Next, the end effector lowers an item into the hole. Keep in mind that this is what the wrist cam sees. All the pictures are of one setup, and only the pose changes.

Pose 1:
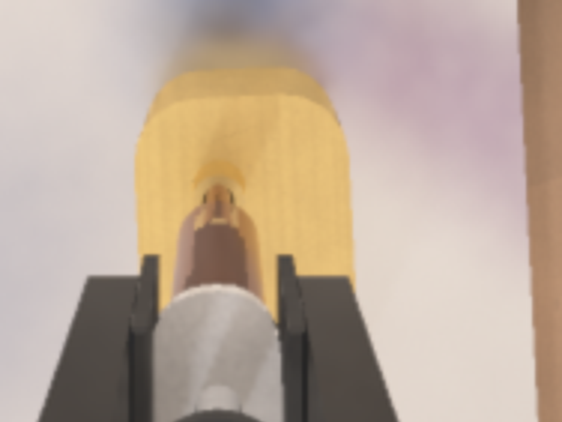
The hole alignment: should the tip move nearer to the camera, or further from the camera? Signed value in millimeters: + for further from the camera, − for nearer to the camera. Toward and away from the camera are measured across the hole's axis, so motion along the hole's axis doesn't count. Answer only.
1.1

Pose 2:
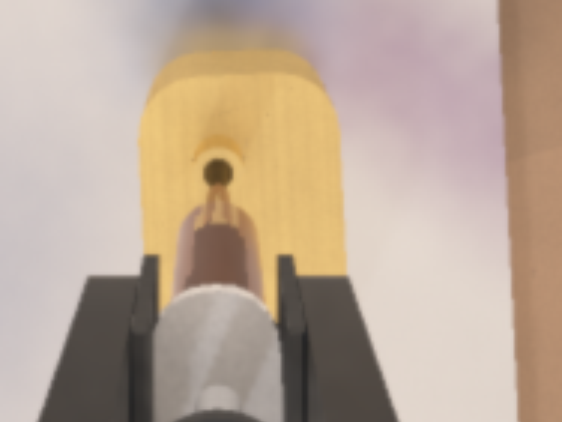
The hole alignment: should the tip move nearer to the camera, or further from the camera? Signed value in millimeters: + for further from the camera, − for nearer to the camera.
0.0

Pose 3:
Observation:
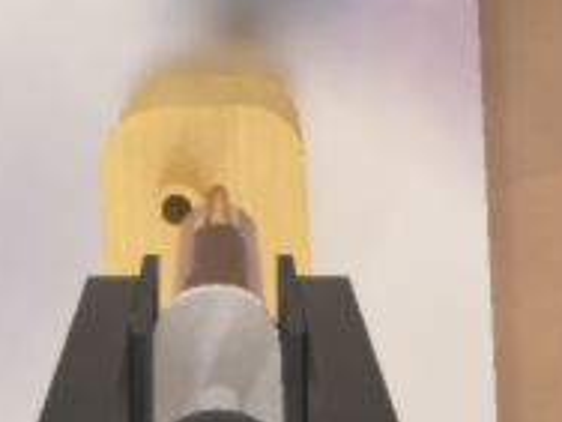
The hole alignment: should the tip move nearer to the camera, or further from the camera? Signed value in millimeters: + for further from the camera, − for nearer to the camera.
5.3

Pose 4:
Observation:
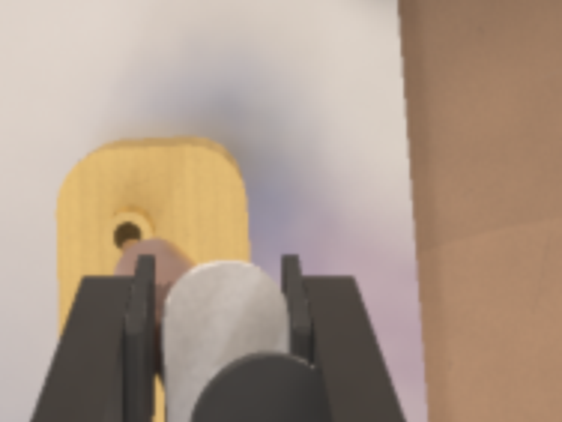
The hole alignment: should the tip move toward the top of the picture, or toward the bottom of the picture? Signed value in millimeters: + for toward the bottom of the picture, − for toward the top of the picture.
1.7

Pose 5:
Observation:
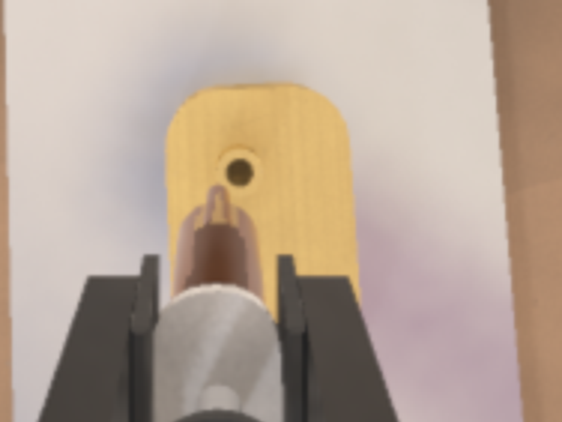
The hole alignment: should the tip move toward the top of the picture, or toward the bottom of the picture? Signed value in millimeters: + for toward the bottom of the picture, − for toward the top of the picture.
0.0

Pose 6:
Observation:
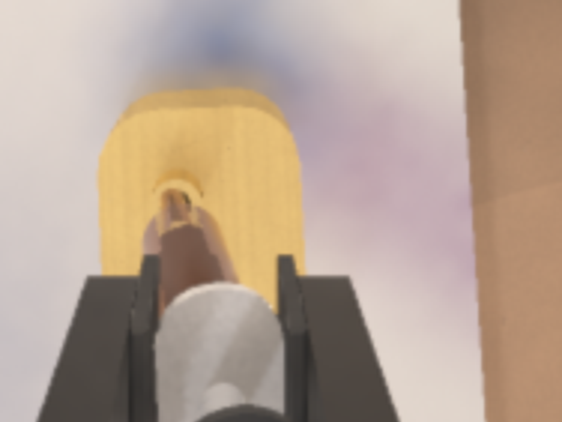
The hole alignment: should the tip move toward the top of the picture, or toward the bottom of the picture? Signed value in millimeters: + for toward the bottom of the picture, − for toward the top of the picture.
3.4

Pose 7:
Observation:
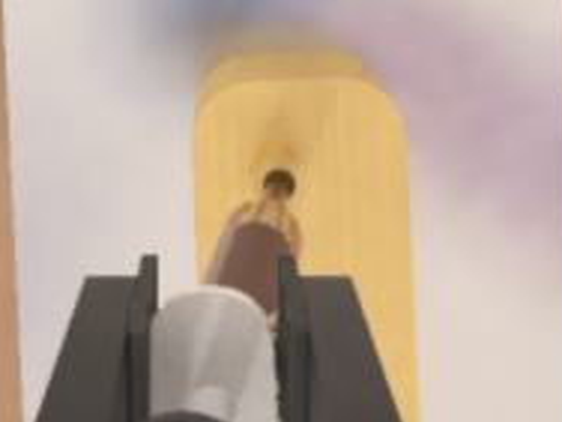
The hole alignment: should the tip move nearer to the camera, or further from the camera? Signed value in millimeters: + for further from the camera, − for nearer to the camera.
-1.0

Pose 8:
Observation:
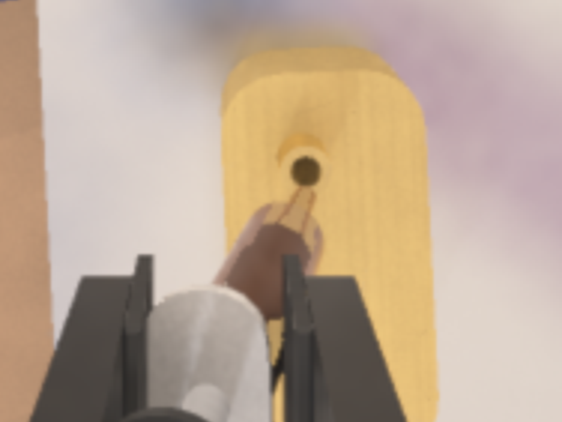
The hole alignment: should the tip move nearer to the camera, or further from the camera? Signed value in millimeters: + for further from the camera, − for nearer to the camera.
-0.5
